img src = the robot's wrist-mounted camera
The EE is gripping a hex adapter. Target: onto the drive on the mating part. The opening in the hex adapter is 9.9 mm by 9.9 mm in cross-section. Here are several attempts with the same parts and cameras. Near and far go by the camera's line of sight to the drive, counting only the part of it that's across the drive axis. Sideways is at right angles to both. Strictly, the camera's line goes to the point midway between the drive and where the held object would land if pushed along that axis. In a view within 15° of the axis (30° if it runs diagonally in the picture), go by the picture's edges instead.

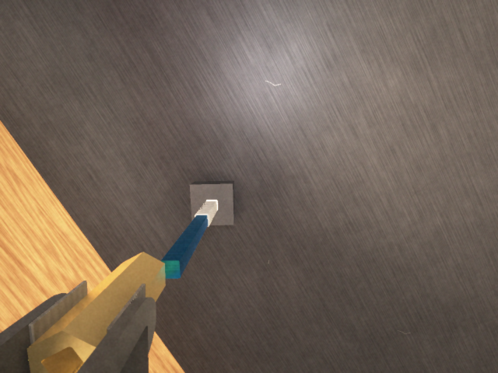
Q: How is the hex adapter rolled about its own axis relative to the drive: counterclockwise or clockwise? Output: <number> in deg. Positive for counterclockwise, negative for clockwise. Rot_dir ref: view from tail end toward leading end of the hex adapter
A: 27
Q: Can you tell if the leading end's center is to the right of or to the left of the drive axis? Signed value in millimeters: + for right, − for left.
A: -8.7
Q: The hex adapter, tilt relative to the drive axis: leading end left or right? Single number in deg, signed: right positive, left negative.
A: 0
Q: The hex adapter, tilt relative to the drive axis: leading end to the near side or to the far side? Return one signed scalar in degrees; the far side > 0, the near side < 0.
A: 0
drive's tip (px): (170, 269)
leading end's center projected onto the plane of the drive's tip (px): (149, 268)
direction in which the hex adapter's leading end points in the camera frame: [-0.01, -0.16, 0.99]

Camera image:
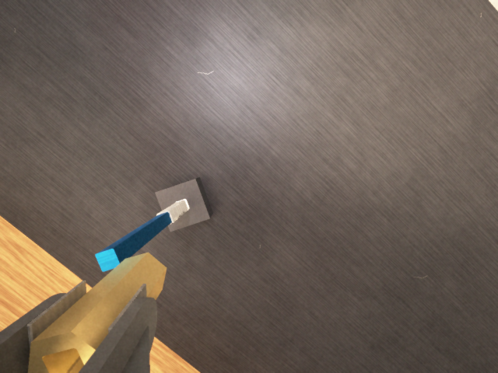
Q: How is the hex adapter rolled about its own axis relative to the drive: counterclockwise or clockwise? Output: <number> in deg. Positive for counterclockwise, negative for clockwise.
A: -2
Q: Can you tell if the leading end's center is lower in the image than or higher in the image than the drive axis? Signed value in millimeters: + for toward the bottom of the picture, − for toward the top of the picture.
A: 16.3
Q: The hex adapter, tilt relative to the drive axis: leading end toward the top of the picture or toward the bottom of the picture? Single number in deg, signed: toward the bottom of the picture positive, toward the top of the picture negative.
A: -1
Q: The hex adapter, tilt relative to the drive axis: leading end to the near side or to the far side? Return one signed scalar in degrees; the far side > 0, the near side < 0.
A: -2
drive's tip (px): (107, 260)
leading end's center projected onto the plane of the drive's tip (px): (147, 269)
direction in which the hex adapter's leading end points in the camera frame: [-0.01, -0.16, 0.99]

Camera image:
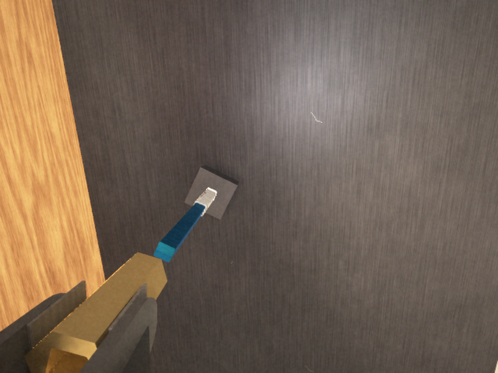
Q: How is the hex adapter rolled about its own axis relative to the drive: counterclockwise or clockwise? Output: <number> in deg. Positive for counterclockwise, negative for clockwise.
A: 8
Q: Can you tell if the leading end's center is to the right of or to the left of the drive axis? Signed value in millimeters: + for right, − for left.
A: -0.9
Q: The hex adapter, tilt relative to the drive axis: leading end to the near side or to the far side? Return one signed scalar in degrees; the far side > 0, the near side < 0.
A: 4
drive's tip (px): (164, 252)
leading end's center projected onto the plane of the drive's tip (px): (161, 253)
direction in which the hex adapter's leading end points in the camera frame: [-0.01, -0.16, 0.99]

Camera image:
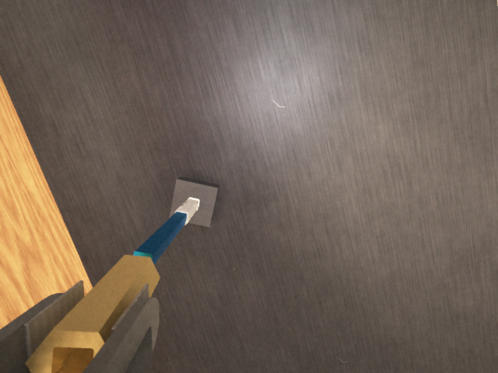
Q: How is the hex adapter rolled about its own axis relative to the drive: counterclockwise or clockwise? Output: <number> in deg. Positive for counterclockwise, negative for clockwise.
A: 3
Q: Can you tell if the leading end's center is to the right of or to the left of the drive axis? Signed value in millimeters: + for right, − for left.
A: 2.1
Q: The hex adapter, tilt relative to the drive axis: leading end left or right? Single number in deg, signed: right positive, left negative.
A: -3
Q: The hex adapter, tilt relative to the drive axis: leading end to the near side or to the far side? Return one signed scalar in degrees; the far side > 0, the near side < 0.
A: 4
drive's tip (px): (142, 261)
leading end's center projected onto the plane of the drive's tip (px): (145, 263)
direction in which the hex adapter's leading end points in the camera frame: [-0.13, -0.13, 0.98]

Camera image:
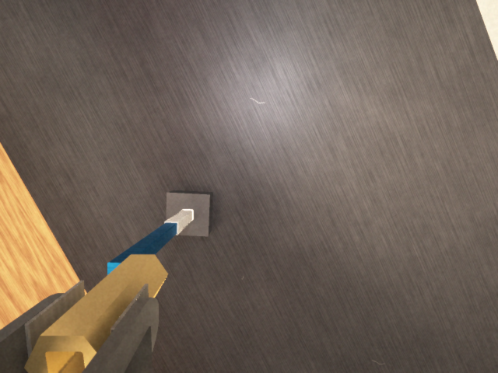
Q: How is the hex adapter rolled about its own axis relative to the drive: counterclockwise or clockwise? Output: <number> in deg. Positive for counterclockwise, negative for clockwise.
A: 3
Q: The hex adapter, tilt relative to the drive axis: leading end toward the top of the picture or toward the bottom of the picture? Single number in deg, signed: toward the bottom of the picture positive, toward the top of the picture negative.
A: -3
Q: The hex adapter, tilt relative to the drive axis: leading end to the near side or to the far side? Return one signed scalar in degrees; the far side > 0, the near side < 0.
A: -3
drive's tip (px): (117, 272)
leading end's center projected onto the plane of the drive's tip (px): (146, 271)
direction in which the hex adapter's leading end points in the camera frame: [-0.01, -0.16, 0.99]

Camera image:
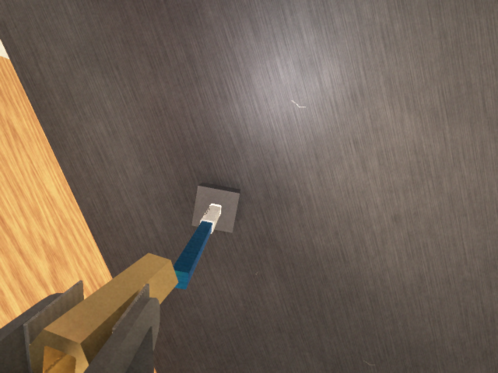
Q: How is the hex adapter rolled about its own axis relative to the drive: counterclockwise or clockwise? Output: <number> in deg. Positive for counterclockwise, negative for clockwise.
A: -2
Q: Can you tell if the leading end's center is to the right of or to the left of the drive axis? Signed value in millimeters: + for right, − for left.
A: -10.2
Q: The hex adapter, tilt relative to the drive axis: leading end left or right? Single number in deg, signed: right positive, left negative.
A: 9
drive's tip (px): (178, 279)
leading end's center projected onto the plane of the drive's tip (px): (163, 265)
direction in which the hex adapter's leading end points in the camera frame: [0.17, -0.15, 0.97]

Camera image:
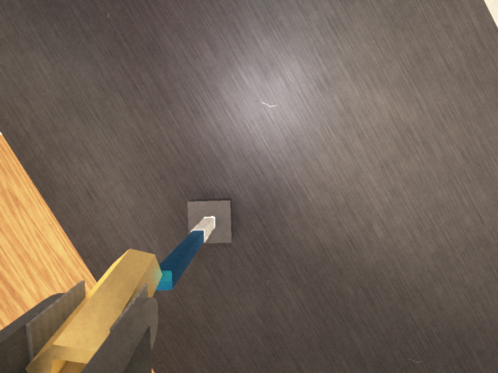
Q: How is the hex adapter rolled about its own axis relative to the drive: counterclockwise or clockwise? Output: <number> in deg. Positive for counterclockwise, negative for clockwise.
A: -20
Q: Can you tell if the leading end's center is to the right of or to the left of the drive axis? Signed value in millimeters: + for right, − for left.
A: -11.9
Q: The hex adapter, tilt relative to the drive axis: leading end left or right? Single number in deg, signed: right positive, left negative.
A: -12
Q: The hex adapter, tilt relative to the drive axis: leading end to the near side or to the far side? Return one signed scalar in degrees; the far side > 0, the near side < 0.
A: -6
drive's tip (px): (162, 280)
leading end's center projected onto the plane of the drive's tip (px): (141, 266)
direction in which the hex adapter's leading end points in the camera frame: [-0.08, -0.27, 0.96]

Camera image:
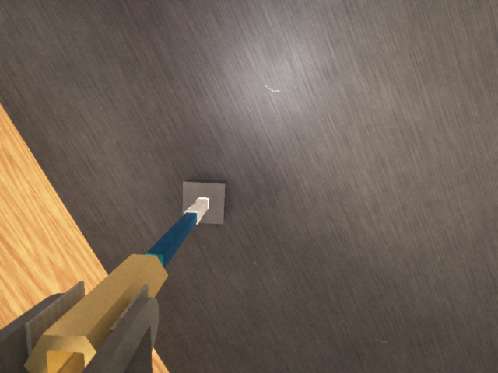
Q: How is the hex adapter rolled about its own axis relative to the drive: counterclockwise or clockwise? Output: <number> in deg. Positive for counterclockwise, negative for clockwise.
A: 0
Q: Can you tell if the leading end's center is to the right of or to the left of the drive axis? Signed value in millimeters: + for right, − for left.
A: 0.0
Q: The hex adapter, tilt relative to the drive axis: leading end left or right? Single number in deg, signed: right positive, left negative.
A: 0
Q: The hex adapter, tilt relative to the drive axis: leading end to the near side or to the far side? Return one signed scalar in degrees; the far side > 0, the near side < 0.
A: 0
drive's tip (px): (153, 262)
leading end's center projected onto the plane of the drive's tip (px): (153, 262)
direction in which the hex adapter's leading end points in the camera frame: [-0.01, -0.16, 0.99]
